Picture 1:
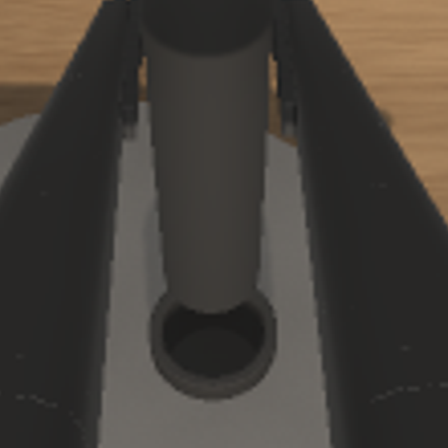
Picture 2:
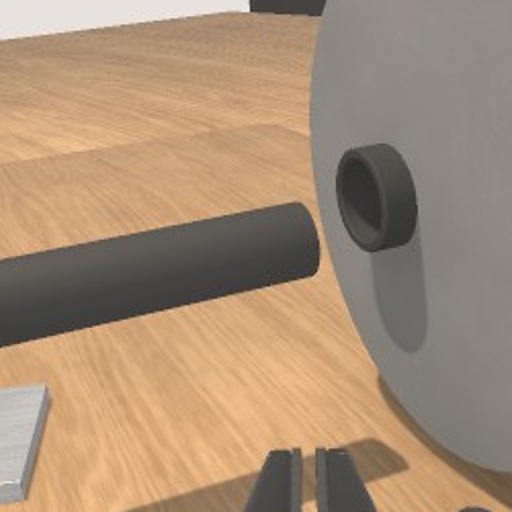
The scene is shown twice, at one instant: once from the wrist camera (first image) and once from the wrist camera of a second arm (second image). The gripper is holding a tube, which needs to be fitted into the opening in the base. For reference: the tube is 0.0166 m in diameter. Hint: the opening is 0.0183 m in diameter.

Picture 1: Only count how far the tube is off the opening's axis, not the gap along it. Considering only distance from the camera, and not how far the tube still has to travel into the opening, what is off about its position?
It is too far from the camera
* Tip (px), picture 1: (211, 269)
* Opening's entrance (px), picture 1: (213, 329)
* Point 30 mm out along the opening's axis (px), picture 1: (212, 265)
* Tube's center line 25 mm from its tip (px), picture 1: (210, 208)
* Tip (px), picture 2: (303, 239)
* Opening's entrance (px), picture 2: (359, 200)
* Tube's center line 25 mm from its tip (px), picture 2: (193, 262)
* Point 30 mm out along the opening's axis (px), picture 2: (232, 226)
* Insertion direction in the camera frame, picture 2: [0.90, -0.17, 0.39]
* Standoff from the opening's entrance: 14.4 mm
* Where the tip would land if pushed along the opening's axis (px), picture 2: (361, 226)
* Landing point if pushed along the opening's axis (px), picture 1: (212, 300)
